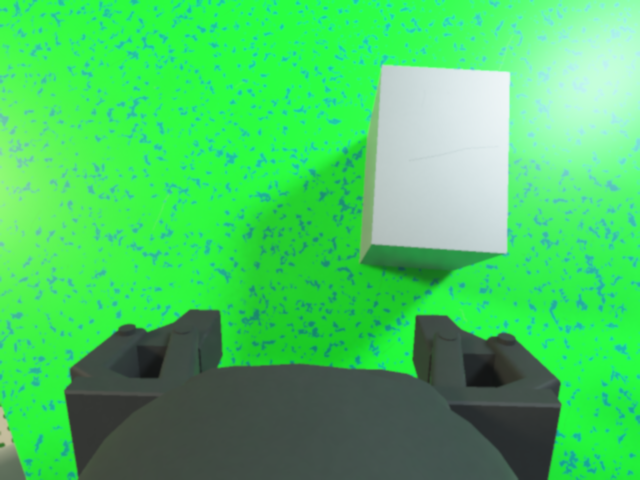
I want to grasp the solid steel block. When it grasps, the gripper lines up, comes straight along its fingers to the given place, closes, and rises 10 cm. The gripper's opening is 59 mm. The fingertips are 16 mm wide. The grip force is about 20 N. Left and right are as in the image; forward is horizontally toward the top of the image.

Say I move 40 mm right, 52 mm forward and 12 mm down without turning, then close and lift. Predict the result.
It's held firmly, and lifts cleanly.
